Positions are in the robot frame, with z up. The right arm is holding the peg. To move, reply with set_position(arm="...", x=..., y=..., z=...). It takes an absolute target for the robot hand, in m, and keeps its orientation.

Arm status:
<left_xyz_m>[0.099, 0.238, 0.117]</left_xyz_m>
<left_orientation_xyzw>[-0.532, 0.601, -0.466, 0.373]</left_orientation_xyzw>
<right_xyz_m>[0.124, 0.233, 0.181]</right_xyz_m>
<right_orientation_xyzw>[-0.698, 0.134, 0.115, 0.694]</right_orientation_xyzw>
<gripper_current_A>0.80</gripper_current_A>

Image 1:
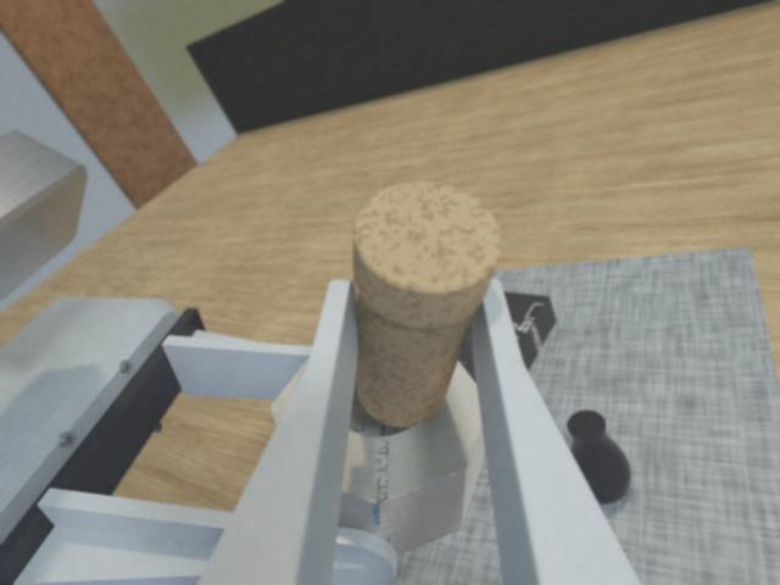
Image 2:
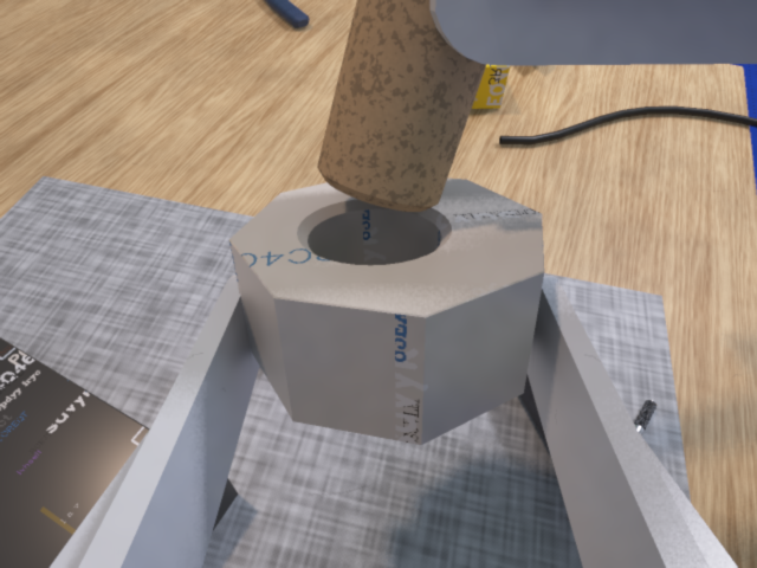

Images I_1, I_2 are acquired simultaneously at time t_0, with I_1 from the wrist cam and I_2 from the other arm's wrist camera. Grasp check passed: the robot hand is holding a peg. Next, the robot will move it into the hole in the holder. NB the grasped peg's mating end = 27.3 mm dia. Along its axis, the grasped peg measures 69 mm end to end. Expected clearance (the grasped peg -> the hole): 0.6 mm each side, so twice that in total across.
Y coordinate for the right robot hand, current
0.233
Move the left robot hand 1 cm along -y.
set_position(arm="left", x=0.099, y=0.228, z=0.117)
